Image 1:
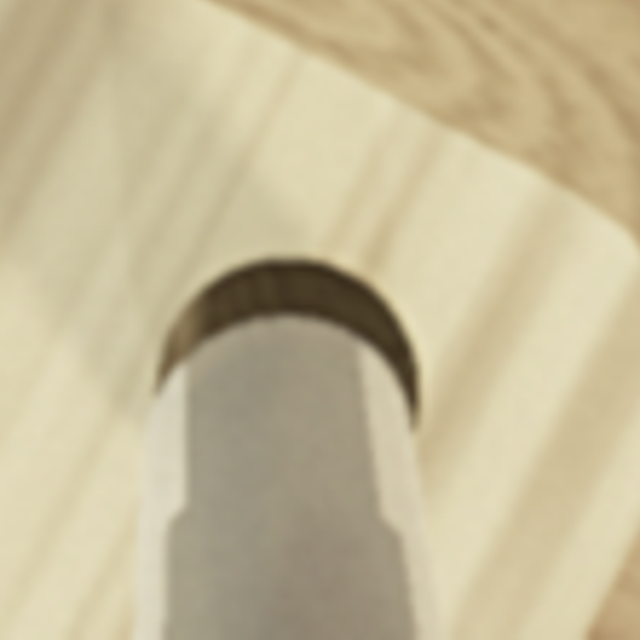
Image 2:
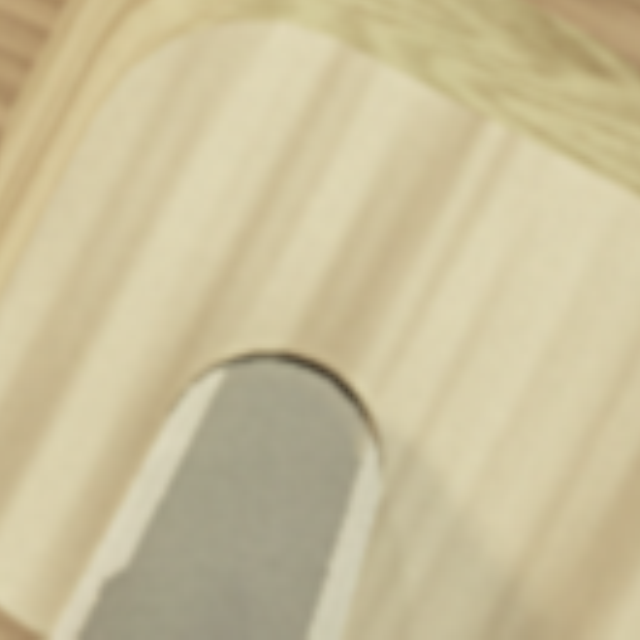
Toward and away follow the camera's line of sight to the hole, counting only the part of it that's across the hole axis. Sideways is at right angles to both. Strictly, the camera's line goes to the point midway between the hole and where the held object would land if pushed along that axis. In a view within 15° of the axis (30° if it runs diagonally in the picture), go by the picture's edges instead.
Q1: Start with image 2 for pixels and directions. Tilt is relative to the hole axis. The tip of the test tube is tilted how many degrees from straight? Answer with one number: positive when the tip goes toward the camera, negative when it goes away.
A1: -2°

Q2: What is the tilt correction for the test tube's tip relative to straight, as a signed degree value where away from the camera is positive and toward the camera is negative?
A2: -2°

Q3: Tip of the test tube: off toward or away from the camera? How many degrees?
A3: Away, 2°

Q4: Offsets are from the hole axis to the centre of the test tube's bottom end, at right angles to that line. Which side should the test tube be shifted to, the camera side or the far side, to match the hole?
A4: The far side, 1.4 mm.

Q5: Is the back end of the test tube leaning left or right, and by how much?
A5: Left, 11°

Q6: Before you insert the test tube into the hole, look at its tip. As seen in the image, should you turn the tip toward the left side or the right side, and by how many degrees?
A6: The left side, 11 degrees

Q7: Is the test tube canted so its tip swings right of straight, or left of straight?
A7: Right
